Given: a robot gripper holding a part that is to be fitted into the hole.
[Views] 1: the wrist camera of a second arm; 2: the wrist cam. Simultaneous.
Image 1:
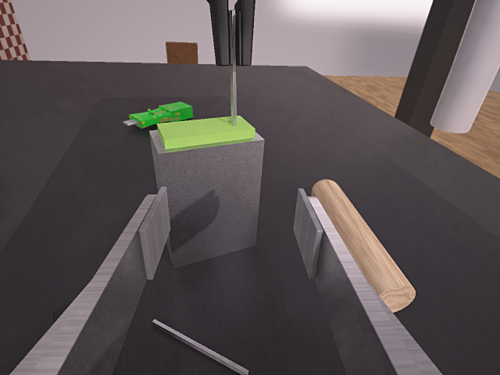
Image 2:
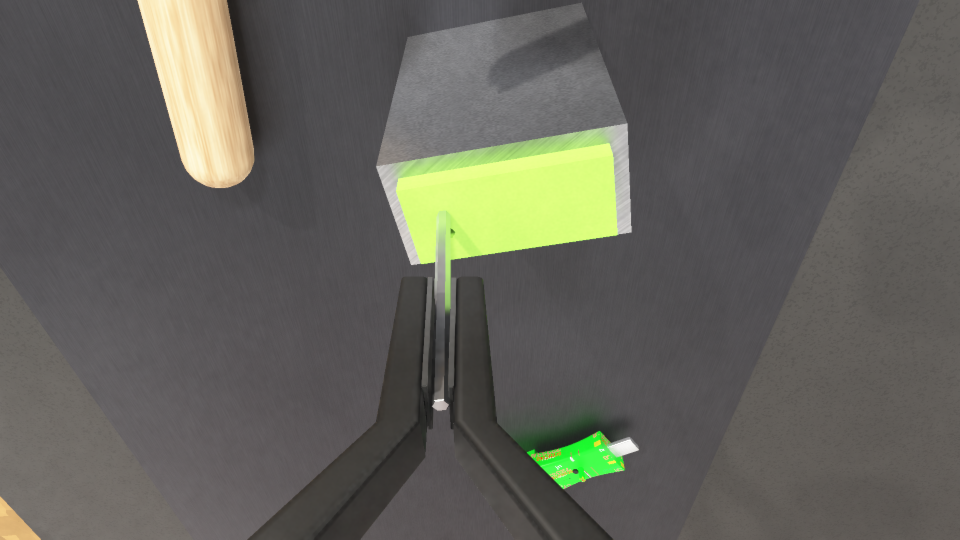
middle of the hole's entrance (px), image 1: (230, 121)
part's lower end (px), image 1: (234, 124)
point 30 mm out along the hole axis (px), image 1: (231, 64)
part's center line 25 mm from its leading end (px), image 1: (233, 77)
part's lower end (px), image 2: (443, 215)
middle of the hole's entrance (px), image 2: (447, 233)
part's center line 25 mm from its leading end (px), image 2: (442, 287)
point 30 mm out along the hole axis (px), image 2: (441, 326)
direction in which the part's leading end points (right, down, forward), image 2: [-0.04, -0.64, 0.76]
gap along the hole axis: 0.2 mm
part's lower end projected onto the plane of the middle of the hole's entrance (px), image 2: (443, 214)
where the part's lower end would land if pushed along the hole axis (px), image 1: (234, 125)
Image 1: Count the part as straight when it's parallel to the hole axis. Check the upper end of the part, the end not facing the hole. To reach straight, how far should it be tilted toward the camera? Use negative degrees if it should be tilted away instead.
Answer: -2°
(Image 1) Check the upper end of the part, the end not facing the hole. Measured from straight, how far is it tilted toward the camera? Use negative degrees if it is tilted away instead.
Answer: 2°
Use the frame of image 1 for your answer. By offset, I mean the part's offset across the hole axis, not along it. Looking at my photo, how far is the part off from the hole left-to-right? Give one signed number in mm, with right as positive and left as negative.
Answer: +1.8 mm
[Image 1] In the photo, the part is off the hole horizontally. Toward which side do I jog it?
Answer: The left side
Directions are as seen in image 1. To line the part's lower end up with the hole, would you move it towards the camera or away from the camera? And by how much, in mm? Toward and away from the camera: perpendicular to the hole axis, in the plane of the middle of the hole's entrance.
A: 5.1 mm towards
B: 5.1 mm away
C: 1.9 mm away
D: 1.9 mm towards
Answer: B
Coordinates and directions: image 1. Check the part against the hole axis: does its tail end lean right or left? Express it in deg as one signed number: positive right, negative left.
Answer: -2
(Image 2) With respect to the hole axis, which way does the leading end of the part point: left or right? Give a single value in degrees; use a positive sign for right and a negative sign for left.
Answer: -2
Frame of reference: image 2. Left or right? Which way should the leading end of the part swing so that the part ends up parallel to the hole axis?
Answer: right
